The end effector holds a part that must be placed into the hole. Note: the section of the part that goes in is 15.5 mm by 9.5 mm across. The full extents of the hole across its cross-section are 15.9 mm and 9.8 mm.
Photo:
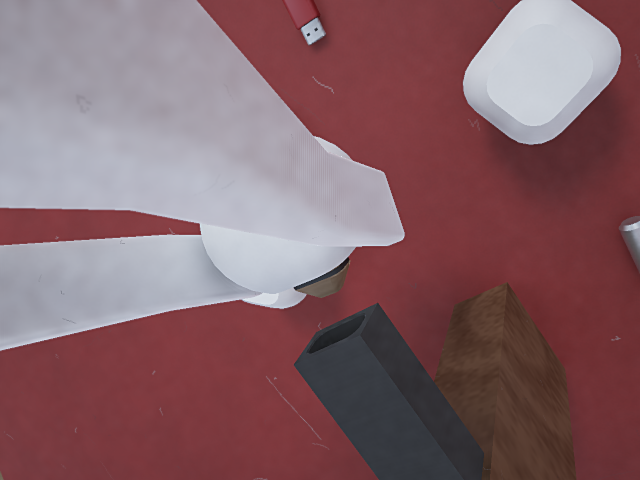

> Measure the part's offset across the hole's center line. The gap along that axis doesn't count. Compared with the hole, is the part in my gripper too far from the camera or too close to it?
It's too far from the camera.
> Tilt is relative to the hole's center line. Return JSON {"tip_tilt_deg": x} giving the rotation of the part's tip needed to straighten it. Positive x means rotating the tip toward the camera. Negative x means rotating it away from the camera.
{"tip_tilt_deg": 3}
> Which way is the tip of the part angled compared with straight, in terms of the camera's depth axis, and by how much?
Away from the camera, 3°
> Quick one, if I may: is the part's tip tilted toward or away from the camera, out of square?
Away
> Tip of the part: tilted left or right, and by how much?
Left by 5°
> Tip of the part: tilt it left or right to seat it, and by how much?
Right by 5°
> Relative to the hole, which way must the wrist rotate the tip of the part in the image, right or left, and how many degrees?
Right, 5 degrees
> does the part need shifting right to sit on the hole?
no
